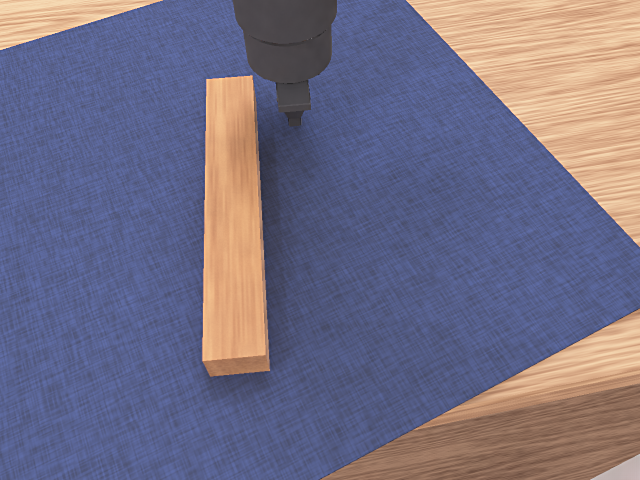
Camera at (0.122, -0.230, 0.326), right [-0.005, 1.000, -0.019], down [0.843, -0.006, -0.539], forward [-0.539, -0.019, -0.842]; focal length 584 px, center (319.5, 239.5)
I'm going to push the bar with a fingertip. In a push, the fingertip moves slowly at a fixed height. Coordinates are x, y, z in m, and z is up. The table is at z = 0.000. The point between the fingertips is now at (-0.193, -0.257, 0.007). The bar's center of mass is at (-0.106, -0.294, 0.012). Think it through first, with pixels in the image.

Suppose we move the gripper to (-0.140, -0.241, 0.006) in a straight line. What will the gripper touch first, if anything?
Path of the gripper's tip: (294, 116) to (314, 171)
Height above the table: 0.007 m to 0.006 m
Nothing is in the way.
Answer: Nothing
